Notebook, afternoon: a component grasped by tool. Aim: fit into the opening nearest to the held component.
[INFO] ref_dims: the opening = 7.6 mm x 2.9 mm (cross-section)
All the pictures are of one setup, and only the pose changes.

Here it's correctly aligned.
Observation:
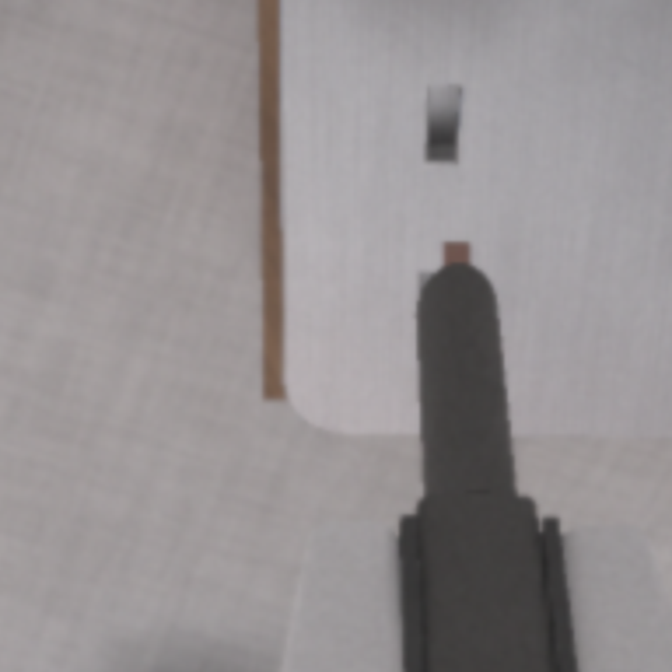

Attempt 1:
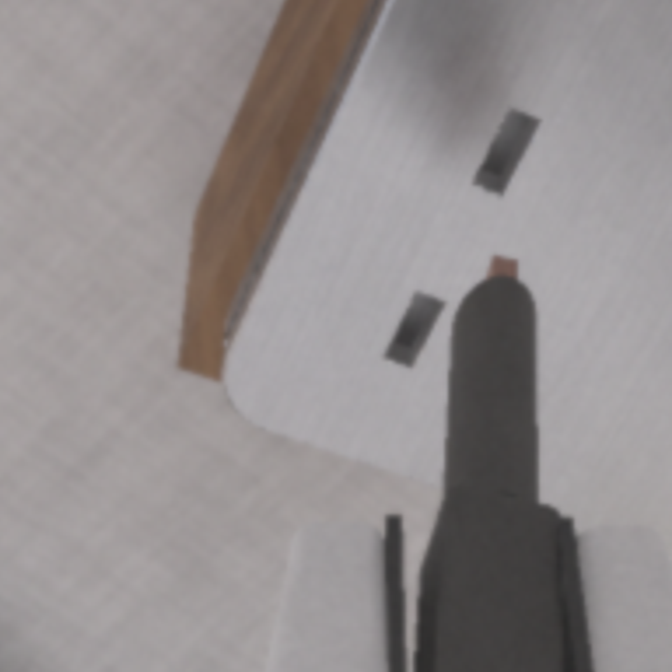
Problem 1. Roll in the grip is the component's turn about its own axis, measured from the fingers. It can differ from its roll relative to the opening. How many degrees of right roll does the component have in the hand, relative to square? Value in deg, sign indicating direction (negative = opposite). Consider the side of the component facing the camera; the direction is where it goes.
12
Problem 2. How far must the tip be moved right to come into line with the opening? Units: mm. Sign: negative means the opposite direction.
2
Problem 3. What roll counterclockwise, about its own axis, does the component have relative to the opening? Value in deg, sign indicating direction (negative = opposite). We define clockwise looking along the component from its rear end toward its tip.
10
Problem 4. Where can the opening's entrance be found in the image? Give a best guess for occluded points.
(506, 153)
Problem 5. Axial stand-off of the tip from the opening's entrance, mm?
14 mm

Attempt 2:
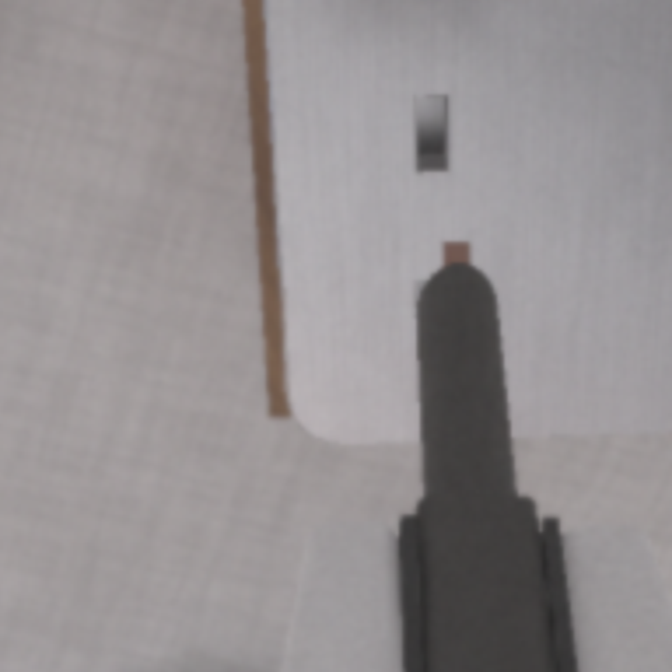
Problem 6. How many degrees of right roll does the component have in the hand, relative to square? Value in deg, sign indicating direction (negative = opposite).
0
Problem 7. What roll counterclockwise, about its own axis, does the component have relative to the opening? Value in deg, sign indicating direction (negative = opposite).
-2
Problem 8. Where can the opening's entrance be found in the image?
(432, 135)
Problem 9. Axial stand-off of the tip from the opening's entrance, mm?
28 mm

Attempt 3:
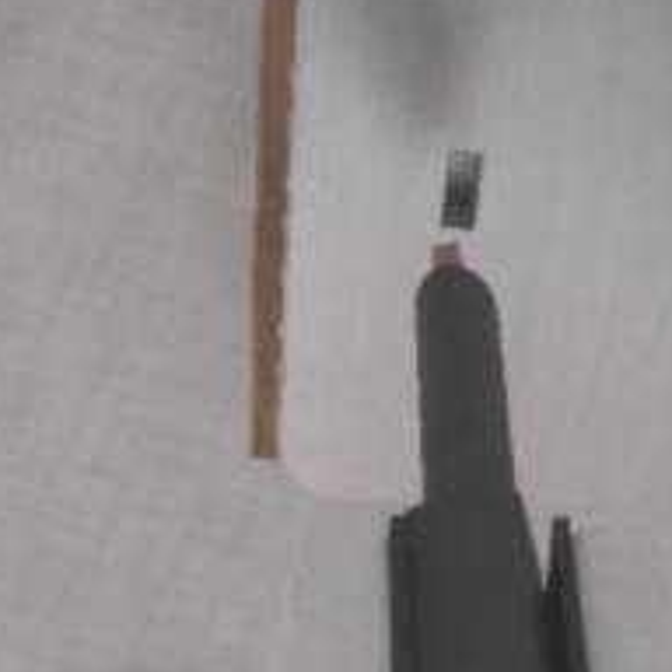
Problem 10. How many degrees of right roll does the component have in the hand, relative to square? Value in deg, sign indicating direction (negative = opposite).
-16
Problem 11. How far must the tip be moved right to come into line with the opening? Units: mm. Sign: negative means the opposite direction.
2
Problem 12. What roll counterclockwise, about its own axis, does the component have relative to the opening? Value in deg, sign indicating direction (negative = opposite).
18
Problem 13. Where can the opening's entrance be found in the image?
(462, 192)
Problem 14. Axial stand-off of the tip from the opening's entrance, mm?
13 mm

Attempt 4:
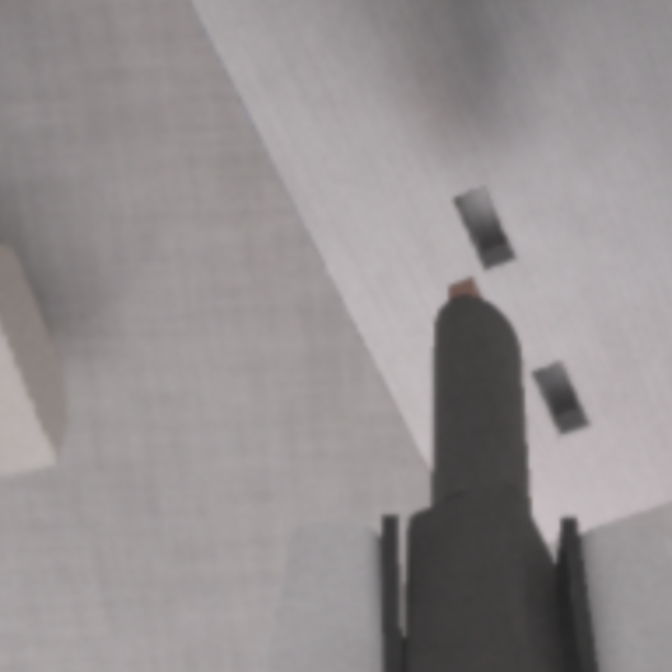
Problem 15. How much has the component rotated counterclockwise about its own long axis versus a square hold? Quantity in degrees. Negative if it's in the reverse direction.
26
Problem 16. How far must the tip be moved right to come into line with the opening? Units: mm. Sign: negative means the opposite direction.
1
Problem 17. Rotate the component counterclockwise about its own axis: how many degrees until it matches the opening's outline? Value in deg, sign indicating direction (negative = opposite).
-1
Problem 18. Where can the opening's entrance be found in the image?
(484, 230)
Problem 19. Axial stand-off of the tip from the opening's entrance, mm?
16 mm

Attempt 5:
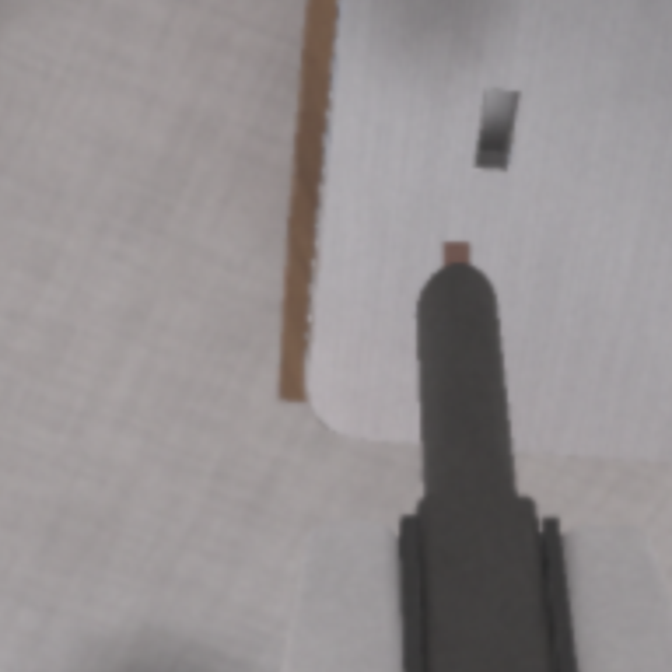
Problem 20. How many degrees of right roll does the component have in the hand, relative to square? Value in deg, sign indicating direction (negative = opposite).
0
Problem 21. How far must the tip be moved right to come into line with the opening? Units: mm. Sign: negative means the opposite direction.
5
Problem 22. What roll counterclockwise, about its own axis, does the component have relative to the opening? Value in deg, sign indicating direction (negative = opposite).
4
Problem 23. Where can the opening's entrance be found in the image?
(497, 131)
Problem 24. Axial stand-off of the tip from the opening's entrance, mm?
20 mm

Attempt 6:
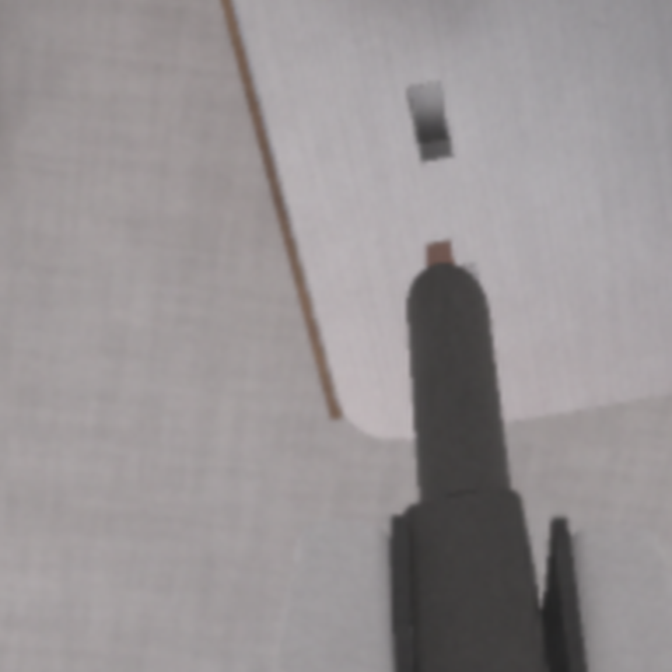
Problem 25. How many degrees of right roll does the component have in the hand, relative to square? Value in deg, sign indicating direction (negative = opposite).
-12
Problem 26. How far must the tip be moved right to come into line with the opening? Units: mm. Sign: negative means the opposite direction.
0
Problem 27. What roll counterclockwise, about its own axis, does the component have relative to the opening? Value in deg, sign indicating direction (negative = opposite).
0
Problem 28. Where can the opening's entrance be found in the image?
(429, 124)
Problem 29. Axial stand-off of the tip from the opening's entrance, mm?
25 mm

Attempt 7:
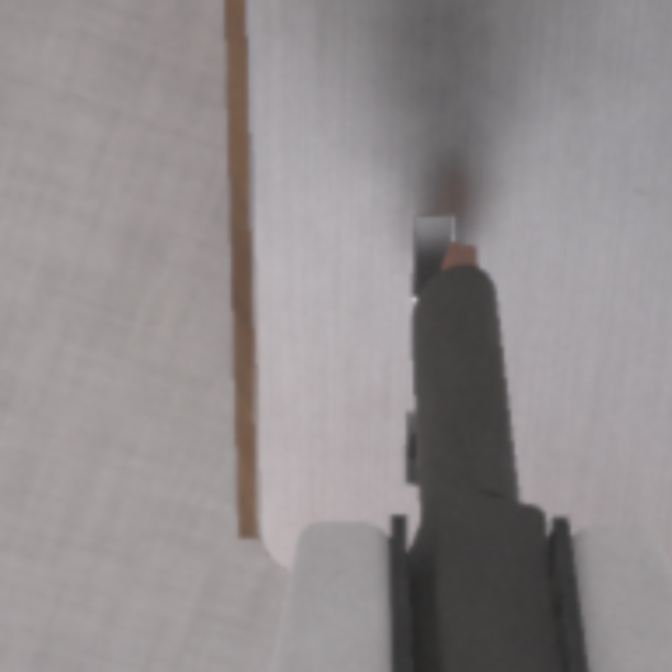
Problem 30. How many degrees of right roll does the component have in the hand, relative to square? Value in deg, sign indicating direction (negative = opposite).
15
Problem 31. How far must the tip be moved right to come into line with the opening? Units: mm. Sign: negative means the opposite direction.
-1
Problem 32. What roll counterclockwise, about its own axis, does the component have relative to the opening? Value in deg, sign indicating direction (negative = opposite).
-15
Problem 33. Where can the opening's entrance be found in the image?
(433, 258)
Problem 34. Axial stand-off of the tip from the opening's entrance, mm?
2 mm
